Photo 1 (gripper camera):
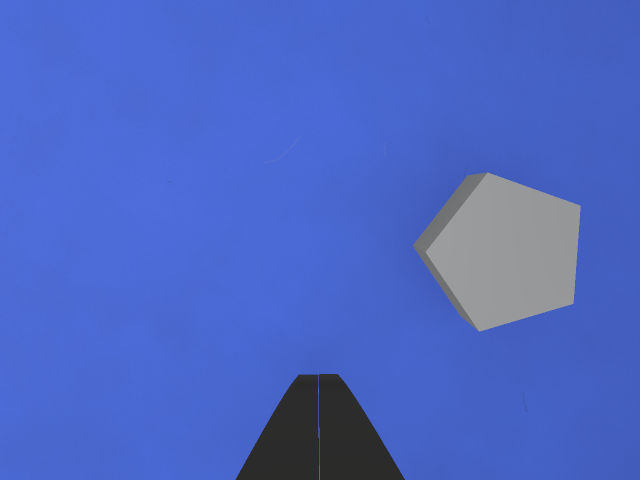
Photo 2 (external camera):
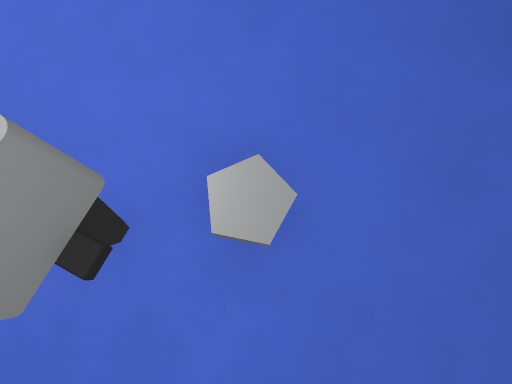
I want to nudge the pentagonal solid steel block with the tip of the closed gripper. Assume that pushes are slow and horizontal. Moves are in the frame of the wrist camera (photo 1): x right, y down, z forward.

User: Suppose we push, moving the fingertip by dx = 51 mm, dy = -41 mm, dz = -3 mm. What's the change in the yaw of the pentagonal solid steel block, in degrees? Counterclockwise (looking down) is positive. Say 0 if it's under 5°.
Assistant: 0
